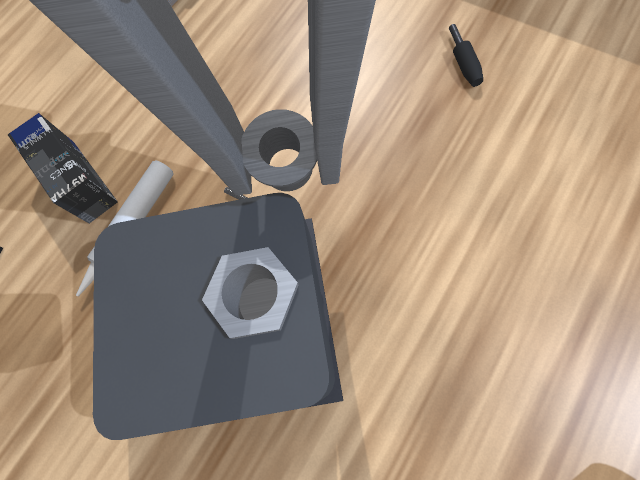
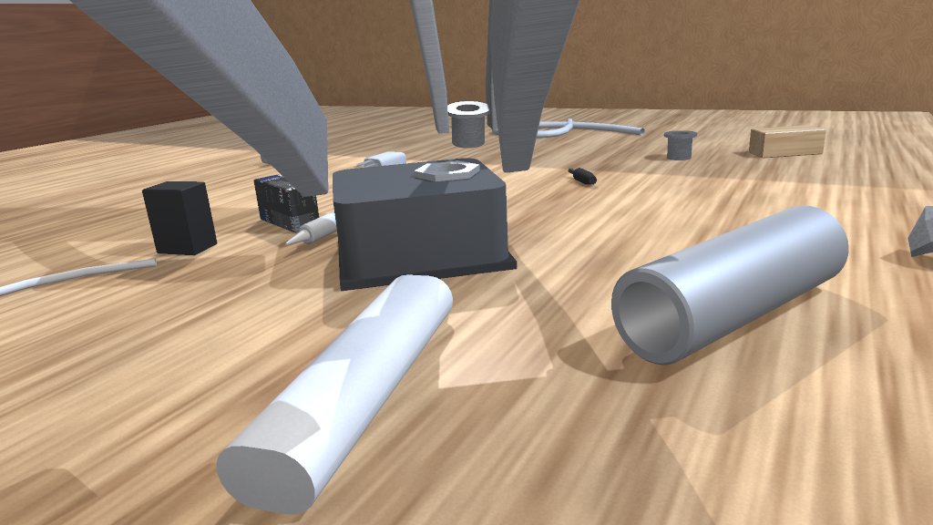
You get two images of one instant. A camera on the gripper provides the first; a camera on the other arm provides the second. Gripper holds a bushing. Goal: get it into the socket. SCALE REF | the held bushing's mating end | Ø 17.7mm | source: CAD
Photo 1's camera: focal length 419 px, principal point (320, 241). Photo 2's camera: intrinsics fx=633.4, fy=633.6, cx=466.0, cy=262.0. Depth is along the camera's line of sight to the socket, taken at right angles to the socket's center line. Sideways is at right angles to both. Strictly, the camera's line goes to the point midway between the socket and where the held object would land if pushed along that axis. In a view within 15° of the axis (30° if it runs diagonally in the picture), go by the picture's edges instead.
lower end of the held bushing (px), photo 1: (287, 166)
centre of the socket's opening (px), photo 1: (249, 291)
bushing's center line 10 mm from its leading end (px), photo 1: (283, 156)
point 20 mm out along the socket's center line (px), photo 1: (232, 277)
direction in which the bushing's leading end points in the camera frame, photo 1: [0.05, 0.13, 0.99]
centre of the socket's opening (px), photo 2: (447, 167)
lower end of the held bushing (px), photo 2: (468, 142)
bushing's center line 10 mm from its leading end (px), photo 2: (468, 124)
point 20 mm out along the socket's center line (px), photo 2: (444, 125)
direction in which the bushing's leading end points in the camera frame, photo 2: [0.02, 0.86, 0.51]
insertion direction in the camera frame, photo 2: [0.06, 0.94, 0.35]
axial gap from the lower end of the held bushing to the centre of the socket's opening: 4.1 mm
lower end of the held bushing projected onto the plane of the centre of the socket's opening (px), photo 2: (468, 150)
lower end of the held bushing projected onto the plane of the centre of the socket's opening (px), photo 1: (289, 172)
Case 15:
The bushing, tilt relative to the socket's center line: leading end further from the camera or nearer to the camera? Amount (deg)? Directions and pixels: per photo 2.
further, 10°
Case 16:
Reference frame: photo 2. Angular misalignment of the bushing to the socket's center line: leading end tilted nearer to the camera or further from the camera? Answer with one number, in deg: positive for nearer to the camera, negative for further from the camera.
-10
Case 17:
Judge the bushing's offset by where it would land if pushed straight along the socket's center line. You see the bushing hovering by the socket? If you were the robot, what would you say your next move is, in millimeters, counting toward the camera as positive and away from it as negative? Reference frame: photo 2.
+42.7 mm
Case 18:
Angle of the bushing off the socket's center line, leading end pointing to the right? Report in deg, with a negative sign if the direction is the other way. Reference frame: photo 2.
-2
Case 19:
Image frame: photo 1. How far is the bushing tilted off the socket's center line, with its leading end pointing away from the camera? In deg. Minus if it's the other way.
10
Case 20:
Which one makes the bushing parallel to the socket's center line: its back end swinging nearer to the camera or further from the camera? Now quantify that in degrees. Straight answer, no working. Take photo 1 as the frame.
further, 10°
